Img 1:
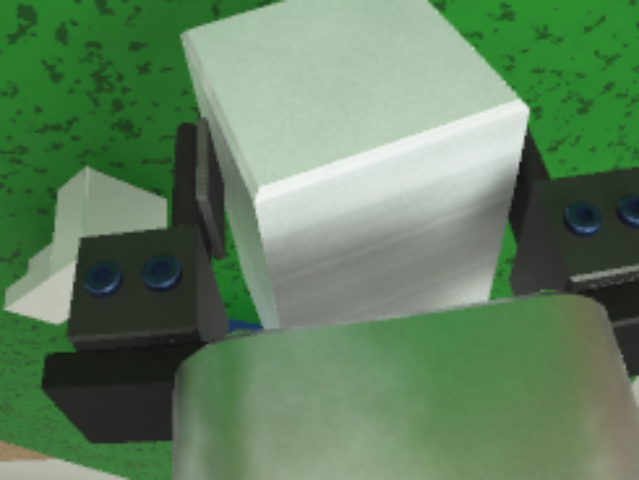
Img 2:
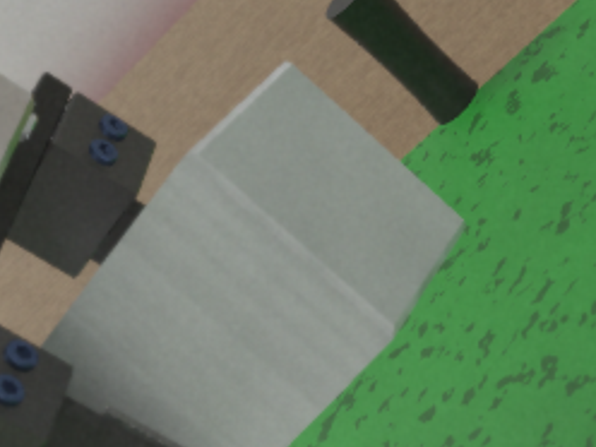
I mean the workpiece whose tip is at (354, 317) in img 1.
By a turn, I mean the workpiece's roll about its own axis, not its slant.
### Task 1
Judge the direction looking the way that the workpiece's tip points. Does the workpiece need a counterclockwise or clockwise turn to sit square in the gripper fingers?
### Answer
clockwise
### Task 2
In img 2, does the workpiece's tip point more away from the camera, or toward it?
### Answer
toward
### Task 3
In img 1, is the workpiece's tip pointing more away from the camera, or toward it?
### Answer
away
